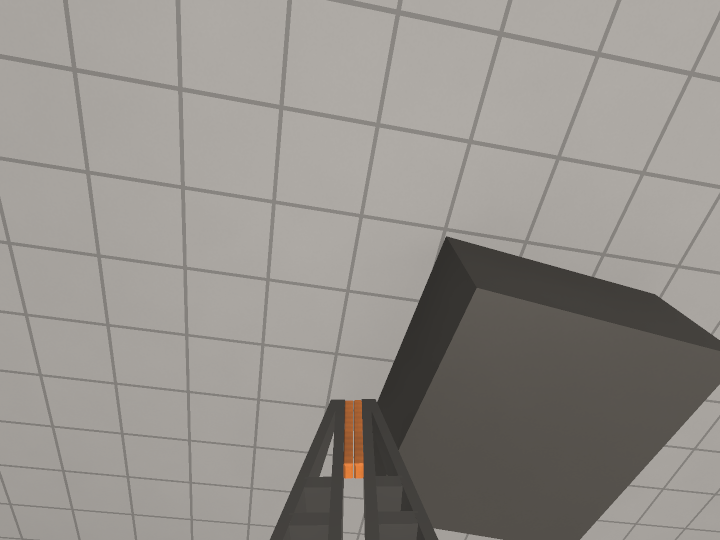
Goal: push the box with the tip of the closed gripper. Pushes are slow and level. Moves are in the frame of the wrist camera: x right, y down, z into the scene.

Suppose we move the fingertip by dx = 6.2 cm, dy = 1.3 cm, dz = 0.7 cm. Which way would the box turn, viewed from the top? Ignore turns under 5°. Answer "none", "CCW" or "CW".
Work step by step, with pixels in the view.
The push goes from (353, 406) to (541, 436).
In the view, it goes mostly right.
The center of mass is at (512, 404). Projected to the push's height, it's at (527, 435).
The push's line passes through the center of mass.
Pushing right, through the center of mass, slides it with almost no turn.
Answer: none
